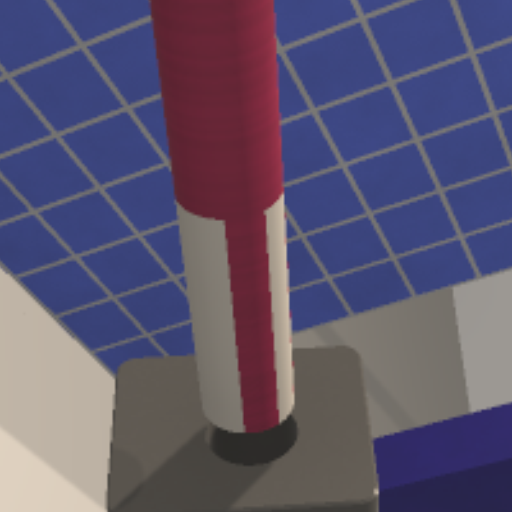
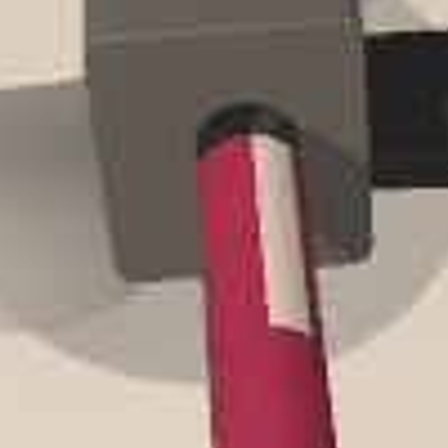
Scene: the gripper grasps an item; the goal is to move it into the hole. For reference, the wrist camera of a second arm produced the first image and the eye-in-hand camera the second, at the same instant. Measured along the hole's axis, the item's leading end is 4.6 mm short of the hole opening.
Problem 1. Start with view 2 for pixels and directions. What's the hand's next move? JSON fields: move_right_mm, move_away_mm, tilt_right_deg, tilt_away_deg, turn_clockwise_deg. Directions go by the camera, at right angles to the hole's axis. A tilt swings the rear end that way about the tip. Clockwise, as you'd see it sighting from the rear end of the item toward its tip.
{"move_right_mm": 0.0, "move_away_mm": -0.1, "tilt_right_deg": 0, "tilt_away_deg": 0, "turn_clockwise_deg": 0}
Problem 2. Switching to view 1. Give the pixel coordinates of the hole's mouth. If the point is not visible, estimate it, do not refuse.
(252, 432)
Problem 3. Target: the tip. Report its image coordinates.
(248, 401)
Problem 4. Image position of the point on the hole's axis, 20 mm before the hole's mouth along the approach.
(237, 280)
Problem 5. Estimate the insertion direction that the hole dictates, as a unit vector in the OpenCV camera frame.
[0.03, 0.67, 0.74]
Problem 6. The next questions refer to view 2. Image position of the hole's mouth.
(248, 147)
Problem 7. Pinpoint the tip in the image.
(250, 178)
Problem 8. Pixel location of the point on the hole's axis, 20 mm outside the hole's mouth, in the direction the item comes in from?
(261, 290)
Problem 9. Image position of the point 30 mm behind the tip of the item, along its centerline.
(271, 410)
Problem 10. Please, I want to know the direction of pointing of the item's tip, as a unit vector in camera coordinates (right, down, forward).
[-0.10, -0.70, 0.71]
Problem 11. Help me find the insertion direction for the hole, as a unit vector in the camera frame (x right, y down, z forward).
[-0.10, -0.70, 0.70]
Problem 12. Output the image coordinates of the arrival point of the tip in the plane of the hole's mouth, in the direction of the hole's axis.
(247, 148)
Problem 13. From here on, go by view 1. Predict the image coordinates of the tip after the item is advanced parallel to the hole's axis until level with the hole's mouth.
(251, 432)
